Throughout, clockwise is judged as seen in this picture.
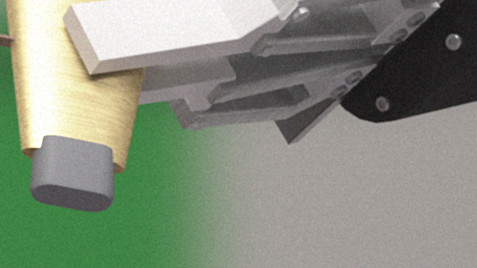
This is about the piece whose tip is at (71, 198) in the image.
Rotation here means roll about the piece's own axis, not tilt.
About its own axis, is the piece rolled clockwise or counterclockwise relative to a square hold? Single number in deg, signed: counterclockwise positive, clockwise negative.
6.5
